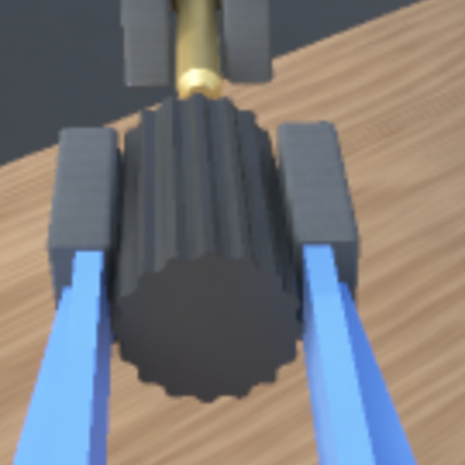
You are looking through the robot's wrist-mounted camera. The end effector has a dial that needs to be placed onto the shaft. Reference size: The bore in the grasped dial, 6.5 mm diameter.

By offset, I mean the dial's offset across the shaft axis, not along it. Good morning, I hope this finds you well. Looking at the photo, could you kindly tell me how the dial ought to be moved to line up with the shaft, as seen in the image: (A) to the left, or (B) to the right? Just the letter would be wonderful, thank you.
B
